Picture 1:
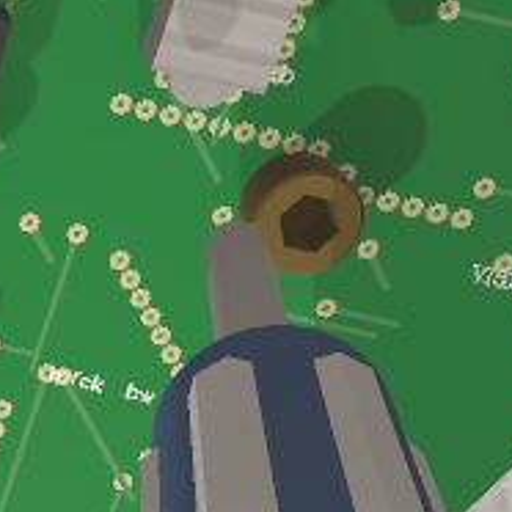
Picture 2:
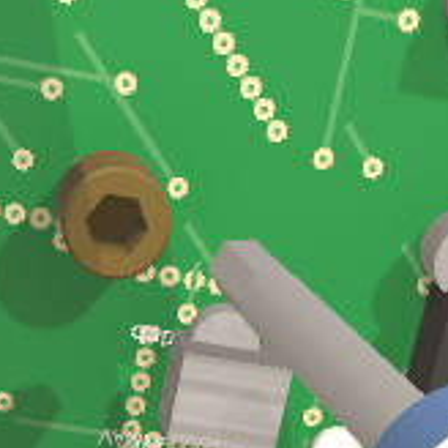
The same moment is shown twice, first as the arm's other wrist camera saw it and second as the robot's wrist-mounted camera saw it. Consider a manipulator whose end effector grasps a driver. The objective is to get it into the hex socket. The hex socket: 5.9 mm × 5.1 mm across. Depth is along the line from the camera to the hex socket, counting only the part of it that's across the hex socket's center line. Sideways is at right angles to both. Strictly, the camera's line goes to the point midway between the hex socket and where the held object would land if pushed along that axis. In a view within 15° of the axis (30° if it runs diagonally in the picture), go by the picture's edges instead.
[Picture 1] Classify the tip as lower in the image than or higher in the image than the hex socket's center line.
higher
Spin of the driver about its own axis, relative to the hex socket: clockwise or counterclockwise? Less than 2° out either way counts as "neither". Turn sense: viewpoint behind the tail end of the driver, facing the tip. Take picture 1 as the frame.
counterclockwise
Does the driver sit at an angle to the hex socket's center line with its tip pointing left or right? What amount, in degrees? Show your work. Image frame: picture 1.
Tip at (235, 247)
50 mm back along its center line: (270, 434)
If it were straight, that would be at (375, 464)
The difference has a component of 107.2 px left
At about 15.9 px/mm, that's 107.2 / 15.9 = 6.7 mm
Its tail end leans asin(6.7 / 50) = 8° that way, so its tip points right
So: 8° right
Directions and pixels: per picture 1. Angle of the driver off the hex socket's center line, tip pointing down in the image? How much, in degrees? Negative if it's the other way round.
2
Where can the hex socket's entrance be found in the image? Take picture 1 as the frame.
(309, 224)
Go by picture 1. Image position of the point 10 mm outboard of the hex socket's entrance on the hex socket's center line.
(333, 254)
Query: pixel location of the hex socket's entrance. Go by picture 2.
(117, 224)
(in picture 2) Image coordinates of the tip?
(237, 267)
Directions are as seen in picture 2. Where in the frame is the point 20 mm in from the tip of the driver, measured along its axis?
(312, 341)
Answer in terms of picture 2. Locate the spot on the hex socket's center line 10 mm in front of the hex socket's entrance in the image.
(128, 253)
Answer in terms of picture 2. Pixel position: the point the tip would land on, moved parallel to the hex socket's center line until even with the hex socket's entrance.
(216, 232)
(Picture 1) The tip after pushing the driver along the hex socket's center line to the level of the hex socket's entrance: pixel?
(212, 211)
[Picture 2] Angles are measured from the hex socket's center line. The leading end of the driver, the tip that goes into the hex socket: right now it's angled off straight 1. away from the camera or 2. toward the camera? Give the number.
2
